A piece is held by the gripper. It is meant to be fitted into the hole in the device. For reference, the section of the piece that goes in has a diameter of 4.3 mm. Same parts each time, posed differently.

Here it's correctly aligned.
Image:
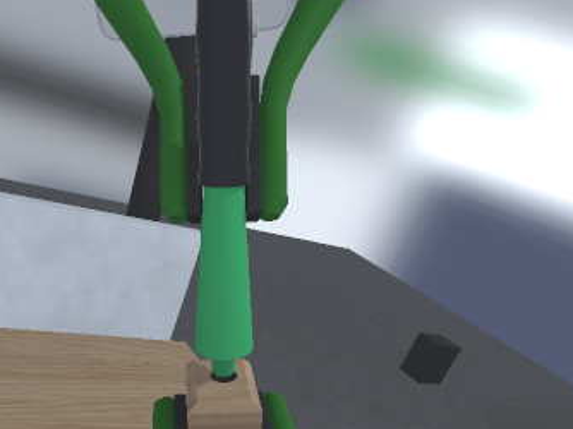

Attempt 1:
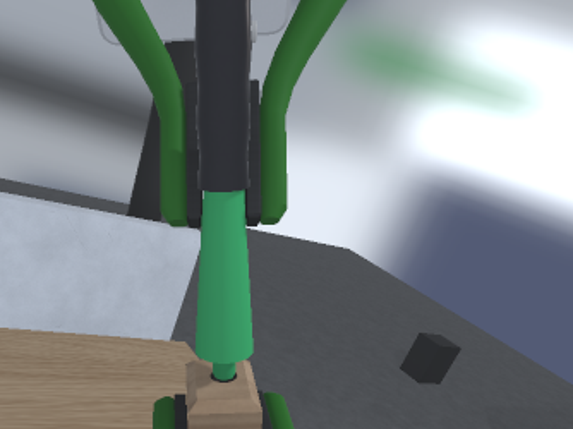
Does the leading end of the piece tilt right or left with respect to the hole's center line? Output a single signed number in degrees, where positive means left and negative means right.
0
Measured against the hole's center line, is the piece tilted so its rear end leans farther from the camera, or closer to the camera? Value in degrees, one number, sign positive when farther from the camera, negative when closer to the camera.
0

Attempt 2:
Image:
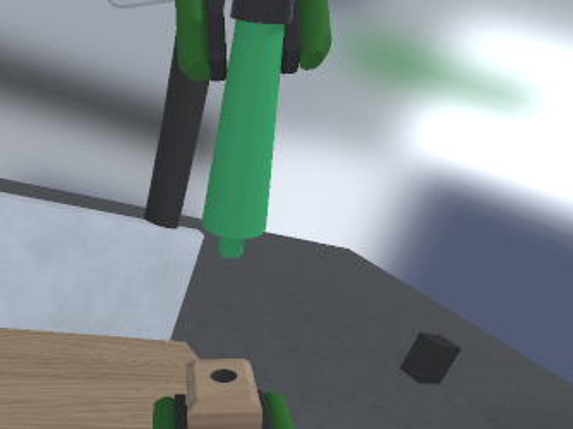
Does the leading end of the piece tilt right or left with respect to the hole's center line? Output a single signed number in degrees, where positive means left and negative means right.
6
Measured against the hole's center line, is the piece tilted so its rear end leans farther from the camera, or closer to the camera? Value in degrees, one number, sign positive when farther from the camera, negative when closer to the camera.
-10

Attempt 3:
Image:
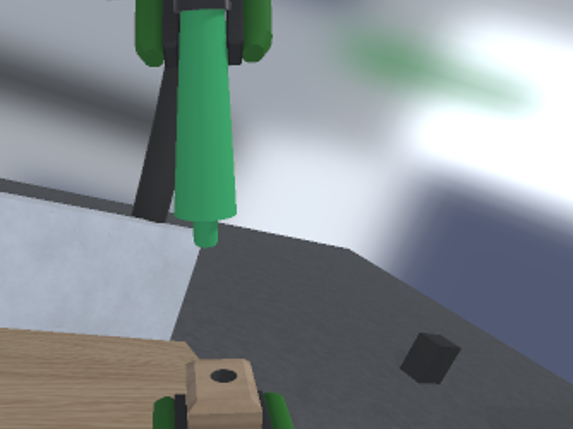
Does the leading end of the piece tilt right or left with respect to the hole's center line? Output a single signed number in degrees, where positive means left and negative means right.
0
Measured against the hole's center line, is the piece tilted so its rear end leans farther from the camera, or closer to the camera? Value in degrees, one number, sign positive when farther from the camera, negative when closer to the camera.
0
